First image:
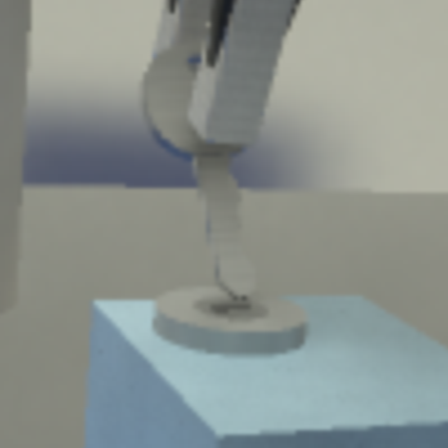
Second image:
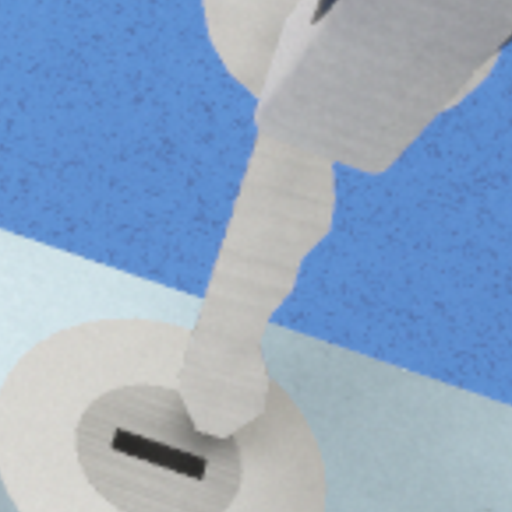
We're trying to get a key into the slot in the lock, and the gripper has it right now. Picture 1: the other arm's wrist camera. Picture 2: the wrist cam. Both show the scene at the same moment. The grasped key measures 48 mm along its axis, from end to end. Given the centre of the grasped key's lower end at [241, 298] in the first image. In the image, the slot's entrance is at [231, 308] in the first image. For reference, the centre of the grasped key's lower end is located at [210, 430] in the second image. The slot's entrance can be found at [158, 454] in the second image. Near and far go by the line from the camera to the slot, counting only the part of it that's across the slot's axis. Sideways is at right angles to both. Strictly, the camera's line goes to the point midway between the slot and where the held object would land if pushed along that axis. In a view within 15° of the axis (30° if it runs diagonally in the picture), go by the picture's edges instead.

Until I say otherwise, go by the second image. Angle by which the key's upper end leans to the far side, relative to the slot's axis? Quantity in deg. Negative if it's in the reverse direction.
33
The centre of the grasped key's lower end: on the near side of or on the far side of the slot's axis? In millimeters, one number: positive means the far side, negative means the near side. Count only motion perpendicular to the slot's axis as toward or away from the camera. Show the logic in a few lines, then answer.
The second image: tip at [210, 430], slot at [158, 454]
The first image: tip at [241, 298], slot at [231, 308]
Let g be the gap along the axis, d the offset away from the second image's camera, and s the offset to the right in the second image
s ≈ 2.5 mm
In the second image it looks 3.5 mm out along the axis: 0.61 g + 0.79 d - 0.01 s = 3.5
In the first image it looks 1.9 mm out along the axis: 0.96 g + 0.27 d + 0.06 s = 1.9
Solving: g = 0.7 mm, d = 3.9 mm
Final answer: 3.9
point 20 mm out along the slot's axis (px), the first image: [242, 192]
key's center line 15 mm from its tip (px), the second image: [269, 253]
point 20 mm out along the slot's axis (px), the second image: [241, 304]
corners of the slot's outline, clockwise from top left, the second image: [116, 427], [207, 459], [201, 481], [110, 449]
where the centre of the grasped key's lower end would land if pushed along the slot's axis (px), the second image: [207, 436]
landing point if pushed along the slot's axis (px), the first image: [241, 302]
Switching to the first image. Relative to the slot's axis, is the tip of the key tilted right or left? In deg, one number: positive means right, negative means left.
17
